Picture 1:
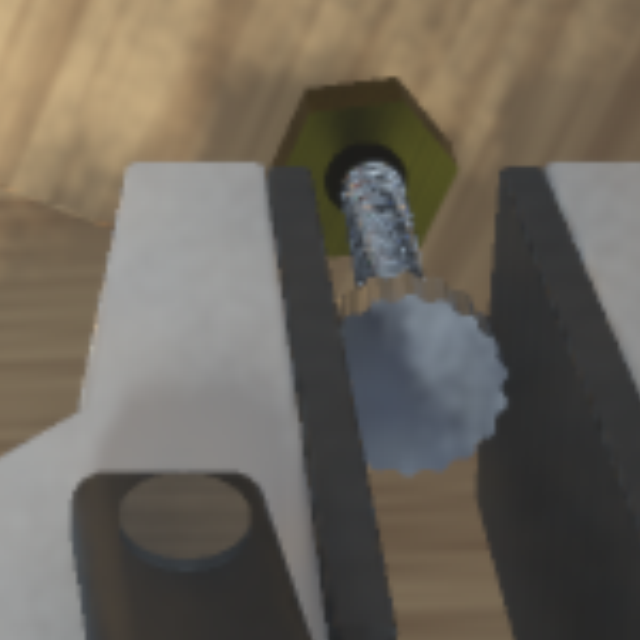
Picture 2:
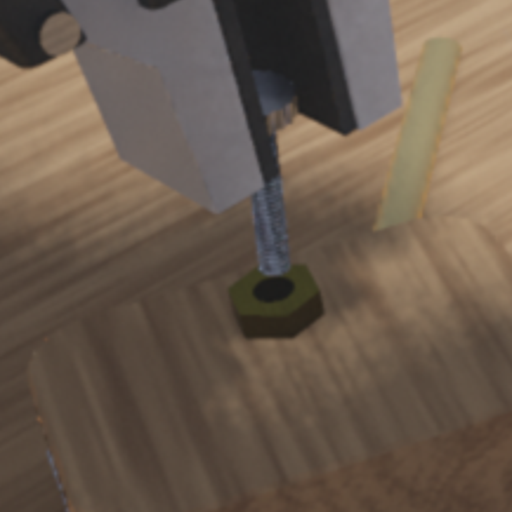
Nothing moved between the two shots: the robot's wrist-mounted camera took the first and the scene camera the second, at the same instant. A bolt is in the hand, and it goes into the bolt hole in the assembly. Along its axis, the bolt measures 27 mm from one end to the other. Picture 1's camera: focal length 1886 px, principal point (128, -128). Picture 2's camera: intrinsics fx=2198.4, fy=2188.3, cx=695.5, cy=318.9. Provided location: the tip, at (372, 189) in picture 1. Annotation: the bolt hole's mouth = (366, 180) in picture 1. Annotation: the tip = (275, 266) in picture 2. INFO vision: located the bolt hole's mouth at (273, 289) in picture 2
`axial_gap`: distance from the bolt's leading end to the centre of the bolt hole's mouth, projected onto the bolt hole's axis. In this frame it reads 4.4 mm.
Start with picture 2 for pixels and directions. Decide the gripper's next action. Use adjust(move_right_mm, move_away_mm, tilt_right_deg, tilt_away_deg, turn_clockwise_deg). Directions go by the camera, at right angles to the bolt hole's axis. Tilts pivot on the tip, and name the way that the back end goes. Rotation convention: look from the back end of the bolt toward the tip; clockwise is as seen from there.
adjust(-0.8, 1.2, -4, 3, 0)
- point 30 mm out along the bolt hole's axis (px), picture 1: (423, 440)
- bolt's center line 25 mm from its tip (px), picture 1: (406, 369)
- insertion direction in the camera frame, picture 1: [0.02, -0.28, 0.96]
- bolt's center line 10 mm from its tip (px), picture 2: (268, 204)
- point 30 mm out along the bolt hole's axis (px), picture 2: (231, 93)
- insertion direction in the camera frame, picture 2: [0.05, 0.78, 0.63]
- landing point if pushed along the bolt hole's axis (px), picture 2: (280, 293)
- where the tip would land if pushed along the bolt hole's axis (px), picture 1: (366, 160)
